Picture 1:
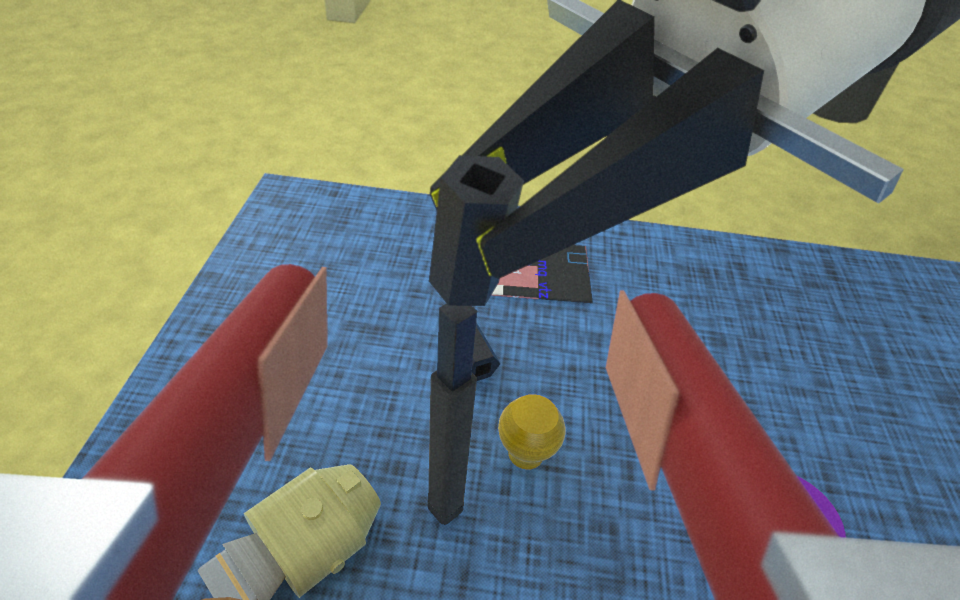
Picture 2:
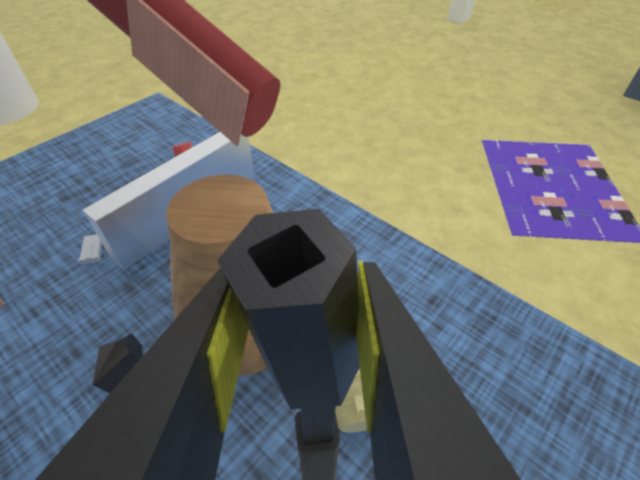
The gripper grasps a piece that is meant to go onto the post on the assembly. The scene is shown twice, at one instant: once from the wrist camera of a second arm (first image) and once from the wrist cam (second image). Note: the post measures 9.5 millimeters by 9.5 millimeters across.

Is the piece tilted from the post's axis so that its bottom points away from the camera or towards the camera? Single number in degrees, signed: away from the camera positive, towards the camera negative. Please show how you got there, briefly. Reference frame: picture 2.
If it were straight, the piece would be seen about 25° from end-on
It's seen about 25° from end-on
Its rear end leans 25 - 25 = 0°
Answer: 0

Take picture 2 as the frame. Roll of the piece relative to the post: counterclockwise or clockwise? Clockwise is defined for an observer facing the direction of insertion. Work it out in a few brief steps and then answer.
Across its bottom, its midline runs from [278, 389] to [348, 344]
Matched to the post, that would run from [274, 373] to [355, 359]
So it's rolled about 24° counterclockwise
Answer: Counterclockwise

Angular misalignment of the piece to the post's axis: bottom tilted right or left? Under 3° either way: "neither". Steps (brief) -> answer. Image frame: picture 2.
Bottom at [314, 366]
30 mm back along its center line: [296, 296]
If it were straight, that would be at [313, 294]
The difference has a component of 17.0 px left
At about 5.44 px/mm, that's 17.0 / 5.44 = 3.1 mm
Its rear end leans asin(3.1 / 30) = 6° that way, so its bottom points right
Answer: Right

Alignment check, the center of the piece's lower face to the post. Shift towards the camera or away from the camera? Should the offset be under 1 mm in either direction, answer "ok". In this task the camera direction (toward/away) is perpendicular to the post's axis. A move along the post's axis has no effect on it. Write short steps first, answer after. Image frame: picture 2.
Picture 2: bottom at [314, 366], post at [316, 382]
Picture 1: bottom at [464, 282], post at [458, 309]
Let g be the gap along the axis, d the offset away from picture 2's camera, and s the offset to the right in picture 2
s ≈ -0.4 mm
In picture 2 it looks 3.6 mm out along the axis: 0.39 g + 0.92 d = 3.6
In picture 1 it looks 8.8 mm out along the axis: 0.69 g - 0.43 d + 0.58 s = 8.8
Solving: g = 12.3 mm, d = -1.3 mm
Answer: Away
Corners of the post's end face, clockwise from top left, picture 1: [438, 308], [459, 295], [478, 311], [456, 324]
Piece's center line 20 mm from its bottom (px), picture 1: [472, 238]
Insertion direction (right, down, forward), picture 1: [-0.06, 0.71, 0.70]
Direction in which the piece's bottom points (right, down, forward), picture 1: [-0.13, 0.65, 0.75]
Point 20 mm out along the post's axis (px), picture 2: [316, 345]
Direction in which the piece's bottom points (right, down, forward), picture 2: [0.10, 0.65, 0.75]
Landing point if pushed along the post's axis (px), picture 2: [315, 387]
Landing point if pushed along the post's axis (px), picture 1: [462, 308]

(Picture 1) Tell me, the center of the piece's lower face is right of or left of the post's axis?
Right

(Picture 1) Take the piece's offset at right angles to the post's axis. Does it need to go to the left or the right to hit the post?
left

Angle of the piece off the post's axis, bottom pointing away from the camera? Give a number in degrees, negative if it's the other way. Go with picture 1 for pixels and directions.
4

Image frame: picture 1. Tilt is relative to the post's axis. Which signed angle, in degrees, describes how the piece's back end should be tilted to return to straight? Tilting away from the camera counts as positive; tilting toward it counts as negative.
+4°
